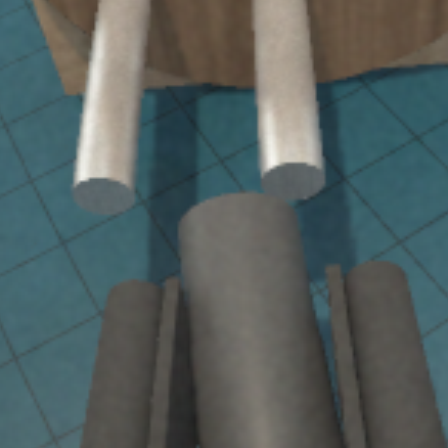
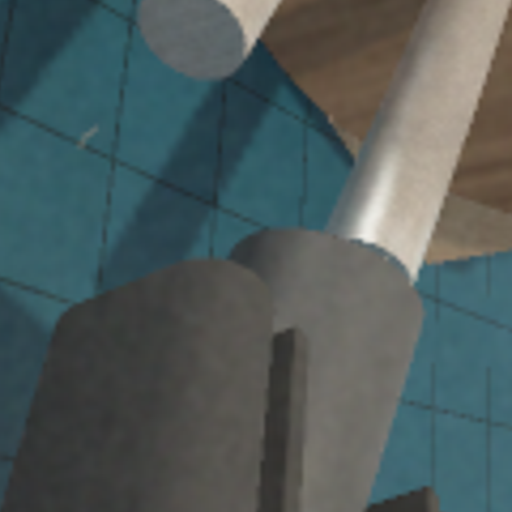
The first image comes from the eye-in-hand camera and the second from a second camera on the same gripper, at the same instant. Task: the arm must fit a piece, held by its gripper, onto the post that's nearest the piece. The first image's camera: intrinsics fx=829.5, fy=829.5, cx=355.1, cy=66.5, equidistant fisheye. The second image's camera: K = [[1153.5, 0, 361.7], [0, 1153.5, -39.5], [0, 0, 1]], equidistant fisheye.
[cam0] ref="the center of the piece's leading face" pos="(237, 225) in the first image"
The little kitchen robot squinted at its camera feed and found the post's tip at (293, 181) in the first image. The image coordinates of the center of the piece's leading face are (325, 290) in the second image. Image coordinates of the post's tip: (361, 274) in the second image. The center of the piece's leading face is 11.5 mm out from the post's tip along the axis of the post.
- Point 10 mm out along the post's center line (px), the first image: (297, 230)
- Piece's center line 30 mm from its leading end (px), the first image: (263, 401)
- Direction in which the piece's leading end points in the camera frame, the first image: [-0.19, -0.72, 0.66]
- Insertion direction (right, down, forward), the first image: [-0.11, -0.72, 0.69]
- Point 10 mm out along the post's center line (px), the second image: (332, 345)
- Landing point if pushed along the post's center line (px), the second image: (361, 206)
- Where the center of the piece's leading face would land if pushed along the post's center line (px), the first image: (236, 168)
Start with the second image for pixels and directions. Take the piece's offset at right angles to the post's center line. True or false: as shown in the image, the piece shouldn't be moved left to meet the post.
True
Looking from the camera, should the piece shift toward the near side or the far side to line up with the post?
Far side
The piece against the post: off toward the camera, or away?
toward the camera
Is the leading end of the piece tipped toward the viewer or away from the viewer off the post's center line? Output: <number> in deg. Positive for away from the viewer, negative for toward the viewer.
-4.3
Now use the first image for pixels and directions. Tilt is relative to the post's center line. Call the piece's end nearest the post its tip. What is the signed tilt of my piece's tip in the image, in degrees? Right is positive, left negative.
-4.8°
